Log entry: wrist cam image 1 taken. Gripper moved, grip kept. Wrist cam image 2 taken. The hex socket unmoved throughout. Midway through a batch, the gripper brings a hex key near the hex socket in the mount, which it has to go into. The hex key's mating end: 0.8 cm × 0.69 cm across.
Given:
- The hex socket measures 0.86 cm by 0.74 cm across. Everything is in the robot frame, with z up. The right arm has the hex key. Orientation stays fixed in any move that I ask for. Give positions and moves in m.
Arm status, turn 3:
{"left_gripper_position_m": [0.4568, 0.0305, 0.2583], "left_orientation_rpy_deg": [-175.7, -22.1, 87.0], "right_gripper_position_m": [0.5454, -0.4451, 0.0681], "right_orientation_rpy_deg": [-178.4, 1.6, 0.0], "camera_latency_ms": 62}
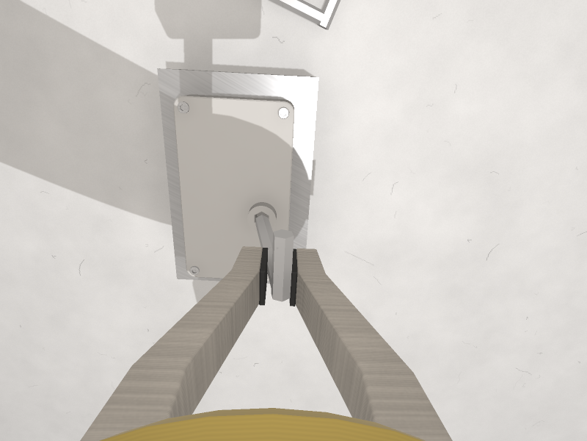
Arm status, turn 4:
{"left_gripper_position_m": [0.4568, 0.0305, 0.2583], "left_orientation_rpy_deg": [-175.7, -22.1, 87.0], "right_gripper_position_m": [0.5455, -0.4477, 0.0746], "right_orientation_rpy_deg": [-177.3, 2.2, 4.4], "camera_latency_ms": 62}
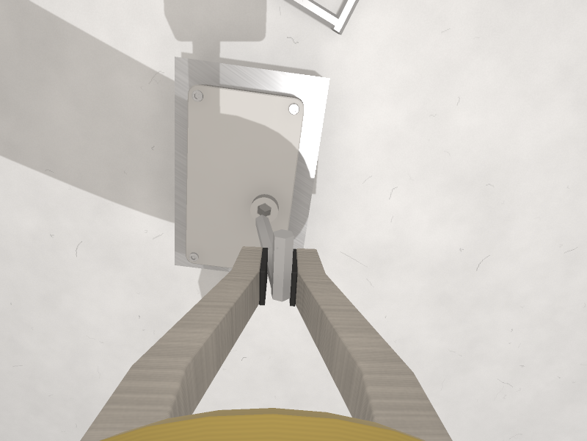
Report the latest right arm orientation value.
[-177.3, 2.2, 4.4]
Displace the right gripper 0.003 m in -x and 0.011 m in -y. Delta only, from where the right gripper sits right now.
[-0.0030, -0.0110, 0.0000]
